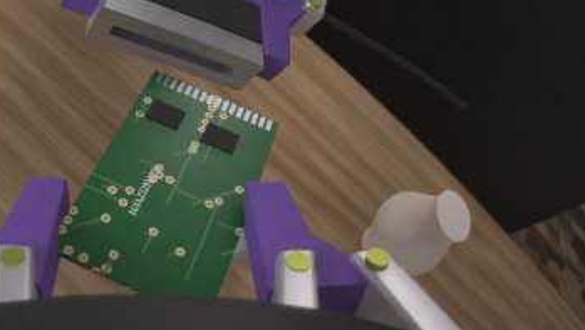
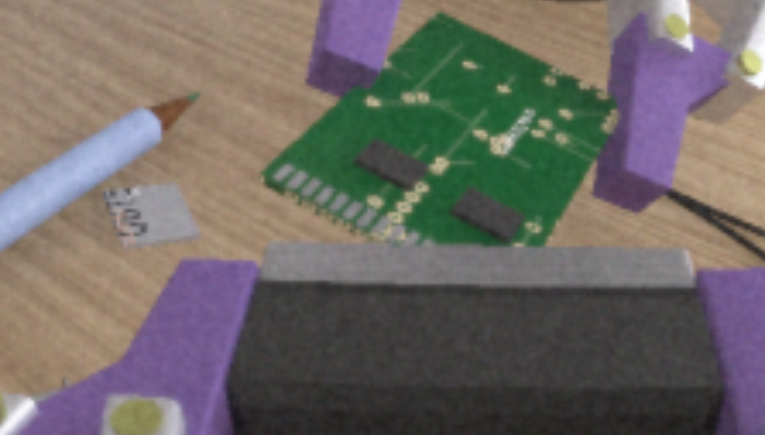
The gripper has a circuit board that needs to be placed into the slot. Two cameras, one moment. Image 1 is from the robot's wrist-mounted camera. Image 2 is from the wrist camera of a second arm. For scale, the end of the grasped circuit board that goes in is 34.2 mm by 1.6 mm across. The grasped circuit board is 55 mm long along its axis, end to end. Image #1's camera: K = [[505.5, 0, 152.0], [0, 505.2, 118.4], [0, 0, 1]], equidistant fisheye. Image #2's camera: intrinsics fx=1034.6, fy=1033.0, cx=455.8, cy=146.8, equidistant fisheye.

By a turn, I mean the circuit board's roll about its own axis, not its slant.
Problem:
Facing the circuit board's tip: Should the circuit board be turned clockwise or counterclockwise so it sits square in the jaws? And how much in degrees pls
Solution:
9° clockwise
